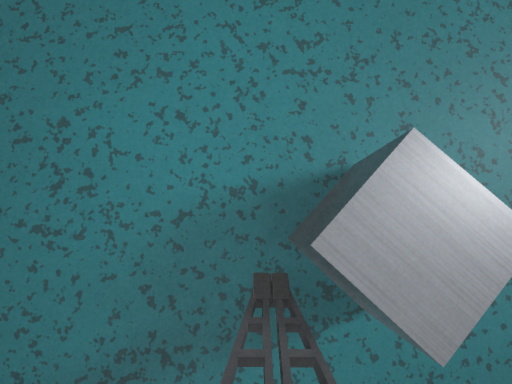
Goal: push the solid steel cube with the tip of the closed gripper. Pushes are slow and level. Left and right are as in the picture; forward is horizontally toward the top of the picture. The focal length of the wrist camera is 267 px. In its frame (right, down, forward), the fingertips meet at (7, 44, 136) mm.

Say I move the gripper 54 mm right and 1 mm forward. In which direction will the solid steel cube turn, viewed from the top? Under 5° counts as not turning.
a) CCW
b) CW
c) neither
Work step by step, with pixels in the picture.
The push goes from (270, 277) to (375, 274).
In the picture, it goes mostly right.
The center of mass is at (385, 237). Projected to the push's height, it's at (369, 236).
The push's line passes below the center of mass.
Pushing right, below the center of mass, turns it counterclockwise.
Answer: a
